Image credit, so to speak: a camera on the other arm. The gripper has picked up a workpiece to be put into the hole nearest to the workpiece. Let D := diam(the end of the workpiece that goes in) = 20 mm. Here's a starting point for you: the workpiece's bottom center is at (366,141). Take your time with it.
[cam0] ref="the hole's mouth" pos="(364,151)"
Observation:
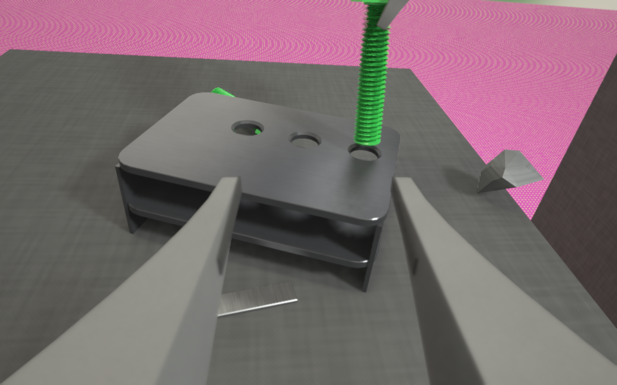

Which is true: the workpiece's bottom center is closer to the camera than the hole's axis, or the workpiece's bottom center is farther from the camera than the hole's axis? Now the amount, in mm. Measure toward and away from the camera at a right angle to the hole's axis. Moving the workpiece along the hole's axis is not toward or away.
closer, 0.2 mm

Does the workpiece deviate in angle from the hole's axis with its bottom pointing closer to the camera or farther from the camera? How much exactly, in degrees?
closer, 11°

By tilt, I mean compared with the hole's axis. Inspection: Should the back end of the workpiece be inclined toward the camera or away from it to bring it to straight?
The back end should be inclined 11° toward the camera.

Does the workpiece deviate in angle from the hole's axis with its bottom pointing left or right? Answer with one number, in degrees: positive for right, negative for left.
6
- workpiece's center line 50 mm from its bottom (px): (372,71)
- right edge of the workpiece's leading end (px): (379,142)
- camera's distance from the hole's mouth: 31.8 cm
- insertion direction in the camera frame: [-0.09, 0.81, 0.59]
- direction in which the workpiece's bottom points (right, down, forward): [-0.03, 0.91, 0.41]
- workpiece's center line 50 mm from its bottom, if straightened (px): (379,75)
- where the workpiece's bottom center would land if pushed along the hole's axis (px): (364,151)
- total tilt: 12°
